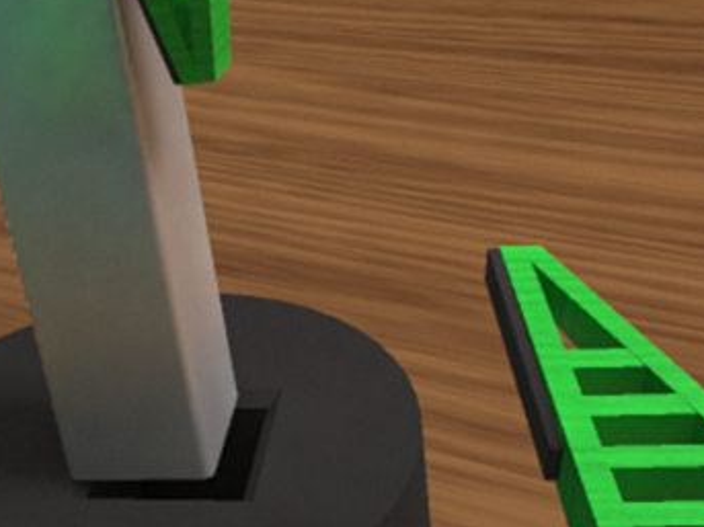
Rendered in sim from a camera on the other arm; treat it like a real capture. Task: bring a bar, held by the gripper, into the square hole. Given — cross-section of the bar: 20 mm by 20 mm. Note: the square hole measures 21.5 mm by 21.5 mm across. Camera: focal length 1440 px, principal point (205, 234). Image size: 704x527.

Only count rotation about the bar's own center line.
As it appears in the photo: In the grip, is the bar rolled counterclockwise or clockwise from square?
Counterclockwise
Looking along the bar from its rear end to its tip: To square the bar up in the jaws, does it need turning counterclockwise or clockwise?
Clockwise
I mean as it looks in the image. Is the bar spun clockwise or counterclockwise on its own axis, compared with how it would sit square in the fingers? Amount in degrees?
Counterclockwise, 17.8°
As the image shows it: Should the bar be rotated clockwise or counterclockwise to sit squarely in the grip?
Clockwise
